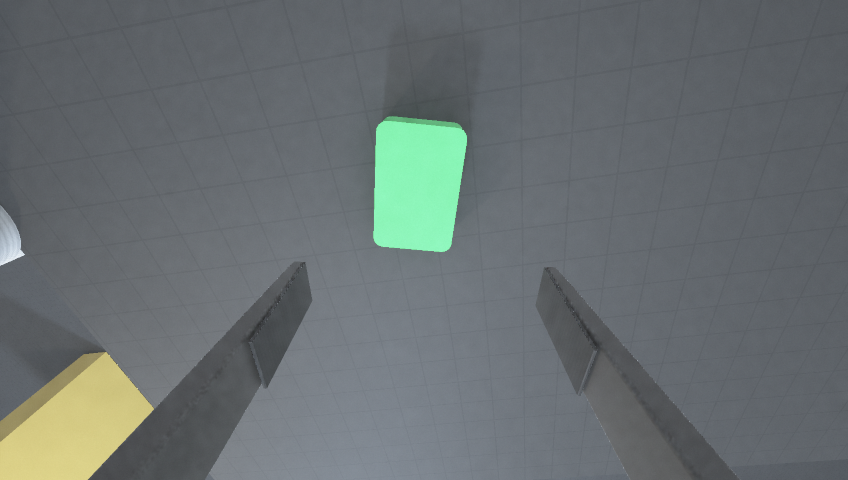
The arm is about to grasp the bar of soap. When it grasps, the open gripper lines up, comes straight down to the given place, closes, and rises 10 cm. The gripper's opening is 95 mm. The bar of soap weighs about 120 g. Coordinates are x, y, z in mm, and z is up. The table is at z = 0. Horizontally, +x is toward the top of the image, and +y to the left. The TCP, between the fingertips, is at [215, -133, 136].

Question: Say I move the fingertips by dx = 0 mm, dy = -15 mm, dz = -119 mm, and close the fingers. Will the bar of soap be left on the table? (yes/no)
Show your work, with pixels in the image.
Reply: Open fingertips: [382, 190] and [509, 193]
Their height above the table: 17 mm
Way in: a finger hits the bar of soap at [378, 182].
Answer: yes

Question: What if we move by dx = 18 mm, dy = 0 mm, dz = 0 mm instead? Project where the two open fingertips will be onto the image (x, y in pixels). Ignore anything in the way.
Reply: [301, 244] and [546, 249]

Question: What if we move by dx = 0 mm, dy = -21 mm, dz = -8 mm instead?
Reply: [363, 271] and [581, 276]

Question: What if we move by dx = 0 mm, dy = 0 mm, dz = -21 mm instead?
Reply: [324, 256] and [525, 260]

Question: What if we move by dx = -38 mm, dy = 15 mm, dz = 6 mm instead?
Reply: [286, 358] and [496, 363]

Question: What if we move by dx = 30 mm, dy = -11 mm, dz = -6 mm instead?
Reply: [329, 209] and [575, 214]

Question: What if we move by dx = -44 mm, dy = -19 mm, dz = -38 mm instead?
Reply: [375, 306] and [538, 310]

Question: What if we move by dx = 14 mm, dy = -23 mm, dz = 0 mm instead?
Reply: [361, 252] and [604, 257]
